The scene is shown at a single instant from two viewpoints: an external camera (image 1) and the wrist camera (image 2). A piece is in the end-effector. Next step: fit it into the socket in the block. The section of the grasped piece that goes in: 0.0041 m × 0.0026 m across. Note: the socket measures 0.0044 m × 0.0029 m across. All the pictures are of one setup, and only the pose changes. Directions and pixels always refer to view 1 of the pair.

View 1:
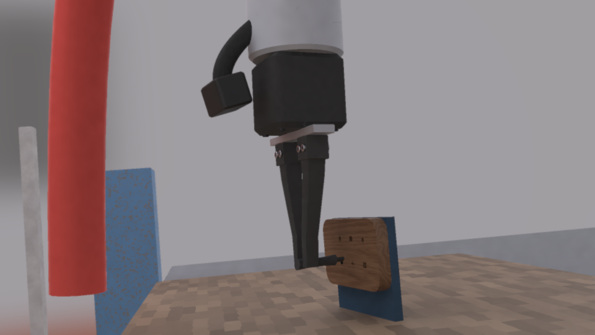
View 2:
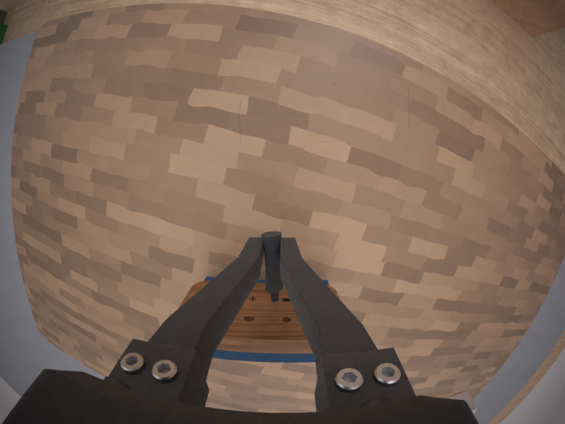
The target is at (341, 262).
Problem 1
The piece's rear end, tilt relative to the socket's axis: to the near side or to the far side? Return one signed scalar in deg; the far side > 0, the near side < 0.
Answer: -3

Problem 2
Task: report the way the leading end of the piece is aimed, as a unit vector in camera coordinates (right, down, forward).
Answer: [0.90, -0.05, 0.43]

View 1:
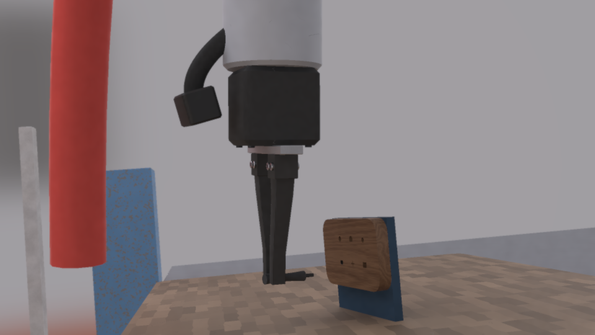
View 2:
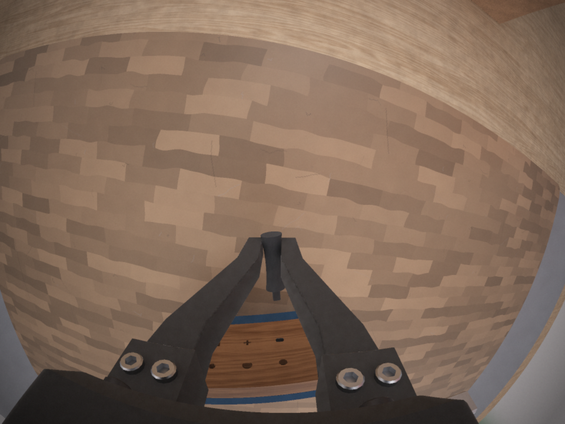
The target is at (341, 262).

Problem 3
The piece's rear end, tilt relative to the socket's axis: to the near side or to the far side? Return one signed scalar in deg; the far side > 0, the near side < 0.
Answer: -1

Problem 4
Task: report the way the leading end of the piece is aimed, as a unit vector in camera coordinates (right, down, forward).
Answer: [0.92, -0.02, 0.39]

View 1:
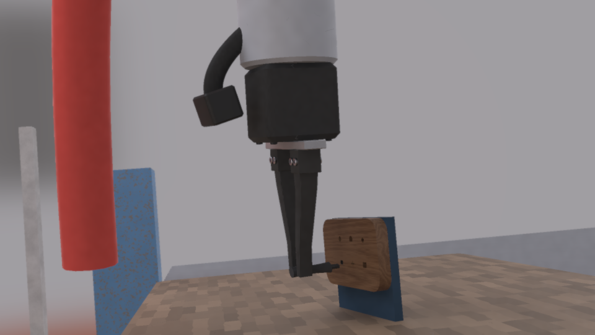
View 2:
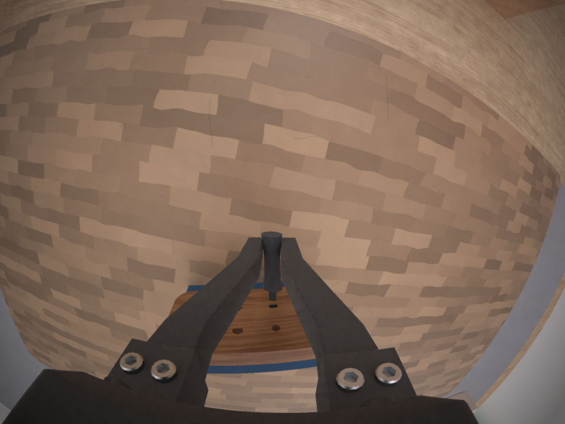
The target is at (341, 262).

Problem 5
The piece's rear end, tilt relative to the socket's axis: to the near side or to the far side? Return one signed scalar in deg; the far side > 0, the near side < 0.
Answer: 2

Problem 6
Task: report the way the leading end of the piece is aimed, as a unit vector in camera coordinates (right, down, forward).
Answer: [0.93, -0.07, 0.35]
